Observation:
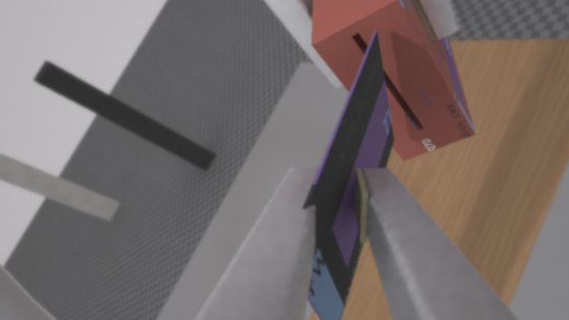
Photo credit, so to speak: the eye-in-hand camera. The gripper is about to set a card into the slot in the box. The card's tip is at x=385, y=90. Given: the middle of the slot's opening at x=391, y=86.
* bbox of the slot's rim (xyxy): [351, 32, 424, 130]
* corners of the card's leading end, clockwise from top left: x=375, y=33, x=377, y=33, x=394, y=137, x=391, y=137
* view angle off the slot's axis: 42°
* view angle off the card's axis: 44°
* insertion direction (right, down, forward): [0.02, -0.76, 0.65]
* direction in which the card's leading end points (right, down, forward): [0.31, -0.75, 0.58]
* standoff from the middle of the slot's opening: 3.8 mm
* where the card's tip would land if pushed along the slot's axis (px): x=384, y=84
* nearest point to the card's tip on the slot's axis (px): x=392, y=93
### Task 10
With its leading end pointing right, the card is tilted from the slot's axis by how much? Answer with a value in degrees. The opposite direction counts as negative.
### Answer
17
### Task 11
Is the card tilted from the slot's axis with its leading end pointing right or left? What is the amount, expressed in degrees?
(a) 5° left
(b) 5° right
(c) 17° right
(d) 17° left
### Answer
c
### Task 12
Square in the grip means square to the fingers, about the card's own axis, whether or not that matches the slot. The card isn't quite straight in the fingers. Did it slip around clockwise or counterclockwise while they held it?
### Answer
It slipped around counterclockwise, 14 degrees.
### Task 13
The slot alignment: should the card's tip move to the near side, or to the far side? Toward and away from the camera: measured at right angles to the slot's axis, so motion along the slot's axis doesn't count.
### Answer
far side
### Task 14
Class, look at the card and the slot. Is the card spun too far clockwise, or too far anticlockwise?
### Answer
clockwise
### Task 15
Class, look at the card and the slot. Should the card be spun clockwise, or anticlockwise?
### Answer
anticlockwise
